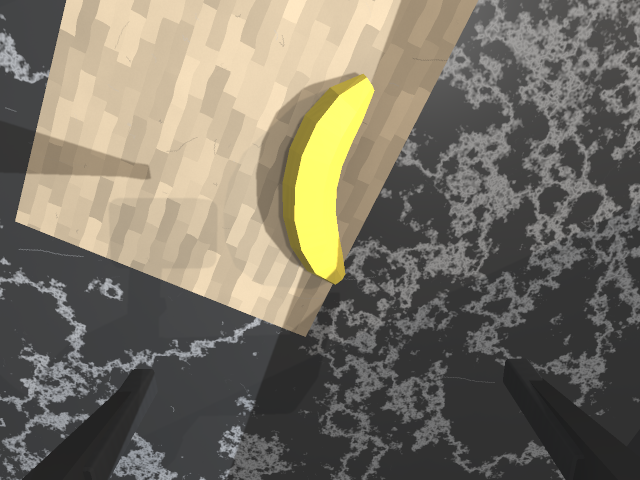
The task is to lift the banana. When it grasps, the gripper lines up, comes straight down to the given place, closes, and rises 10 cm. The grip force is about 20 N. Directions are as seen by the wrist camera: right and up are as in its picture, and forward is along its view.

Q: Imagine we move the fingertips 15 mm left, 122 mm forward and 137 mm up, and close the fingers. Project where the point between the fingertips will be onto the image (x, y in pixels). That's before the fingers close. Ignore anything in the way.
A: (298, 61)

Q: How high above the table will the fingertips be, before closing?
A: 7 mm

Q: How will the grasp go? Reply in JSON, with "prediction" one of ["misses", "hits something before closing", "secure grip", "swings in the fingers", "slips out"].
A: {"prediction": "misses"}
